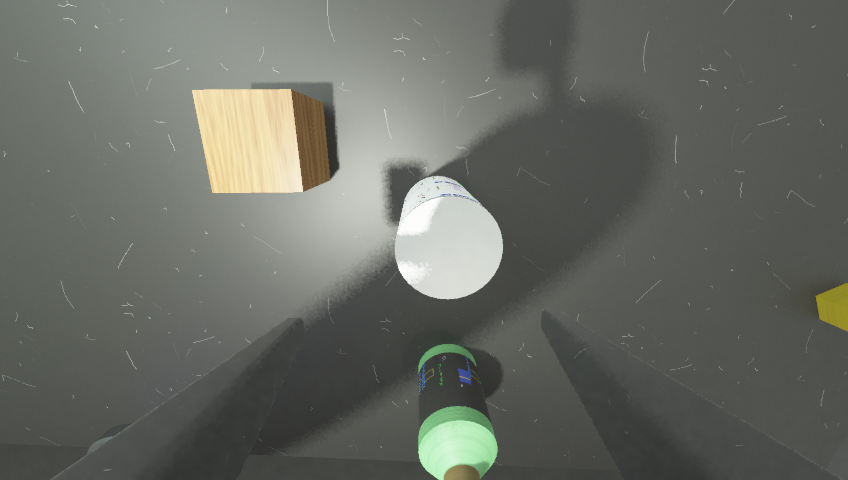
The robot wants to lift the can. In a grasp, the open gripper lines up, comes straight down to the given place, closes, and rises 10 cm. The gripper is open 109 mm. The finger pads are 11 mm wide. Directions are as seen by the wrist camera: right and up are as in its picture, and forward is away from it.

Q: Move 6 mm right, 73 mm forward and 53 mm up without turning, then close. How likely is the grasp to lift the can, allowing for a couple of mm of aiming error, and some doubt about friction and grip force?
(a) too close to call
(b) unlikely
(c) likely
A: a
